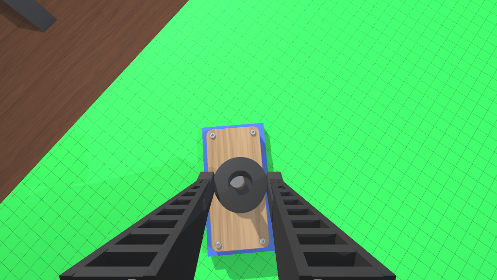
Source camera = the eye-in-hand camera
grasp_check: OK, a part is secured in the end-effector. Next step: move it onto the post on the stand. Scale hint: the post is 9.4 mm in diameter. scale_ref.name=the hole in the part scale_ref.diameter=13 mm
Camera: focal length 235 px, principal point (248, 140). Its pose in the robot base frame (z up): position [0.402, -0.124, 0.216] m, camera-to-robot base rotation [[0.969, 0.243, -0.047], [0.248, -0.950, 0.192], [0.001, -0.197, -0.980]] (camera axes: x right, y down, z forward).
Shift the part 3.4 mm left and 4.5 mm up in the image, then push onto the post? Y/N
No. Swing the part's rear end 12 deg down in the image, pivoting on its leading end. Then make that move, and push it straight on.
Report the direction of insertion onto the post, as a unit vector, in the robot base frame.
[0.00, 0.00, -1.00]
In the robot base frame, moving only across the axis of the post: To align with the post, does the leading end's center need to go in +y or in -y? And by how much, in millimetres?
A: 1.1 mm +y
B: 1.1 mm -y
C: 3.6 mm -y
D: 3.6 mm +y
D
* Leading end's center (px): (240, 187)
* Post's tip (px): (236, 180)
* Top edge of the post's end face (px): (236, 173)
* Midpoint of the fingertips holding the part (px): (240, 181)
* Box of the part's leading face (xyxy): [215, 163, 265, 213]
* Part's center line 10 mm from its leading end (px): (240, 183)
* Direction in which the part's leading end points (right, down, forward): [-0.01, 0.40, 0.92]
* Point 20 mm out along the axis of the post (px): (234, 179)
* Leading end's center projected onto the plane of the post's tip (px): (241, 187)
